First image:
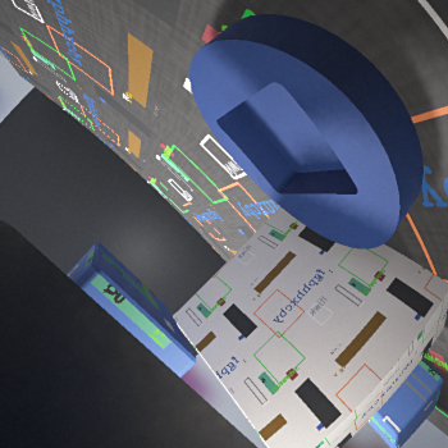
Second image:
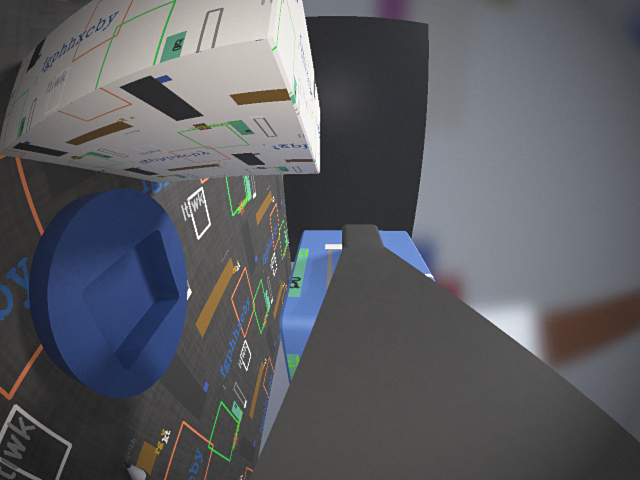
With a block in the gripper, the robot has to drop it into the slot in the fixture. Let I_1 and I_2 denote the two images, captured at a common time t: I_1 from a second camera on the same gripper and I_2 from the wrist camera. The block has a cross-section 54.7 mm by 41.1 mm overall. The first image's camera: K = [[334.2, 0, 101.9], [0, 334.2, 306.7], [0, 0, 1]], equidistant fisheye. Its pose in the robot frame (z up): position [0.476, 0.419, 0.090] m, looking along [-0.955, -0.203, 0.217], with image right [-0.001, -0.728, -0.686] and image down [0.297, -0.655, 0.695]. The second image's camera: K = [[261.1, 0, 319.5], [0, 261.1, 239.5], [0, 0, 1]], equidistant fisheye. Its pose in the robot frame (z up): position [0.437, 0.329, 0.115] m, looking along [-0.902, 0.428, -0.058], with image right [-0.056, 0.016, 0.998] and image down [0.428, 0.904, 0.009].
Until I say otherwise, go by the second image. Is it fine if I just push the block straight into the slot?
Yes. It's lined up and straight, so guide it straight in.
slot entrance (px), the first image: (278, 149)
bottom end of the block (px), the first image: (140, 290)
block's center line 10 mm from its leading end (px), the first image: (120, 311)
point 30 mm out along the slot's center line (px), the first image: (225, 204)
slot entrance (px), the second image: (140, 296)
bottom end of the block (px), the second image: (297, 311)
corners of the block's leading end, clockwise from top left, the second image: (302, 231), (306, 306), (293, 403), (278, 321)
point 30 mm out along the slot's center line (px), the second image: (194, 303)
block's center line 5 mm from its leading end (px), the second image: (311, 311)
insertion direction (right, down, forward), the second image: [-1.00, -0.01, 0.06]
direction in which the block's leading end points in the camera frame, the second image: [-1.00, 0.00, 0.05]
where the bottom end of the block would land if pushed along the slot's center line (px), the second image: (140, 296)
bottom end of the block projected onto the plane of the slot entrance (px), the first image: (279, 149)

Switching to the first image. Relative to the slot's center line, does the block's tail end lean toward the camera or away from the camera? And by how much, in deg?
0°
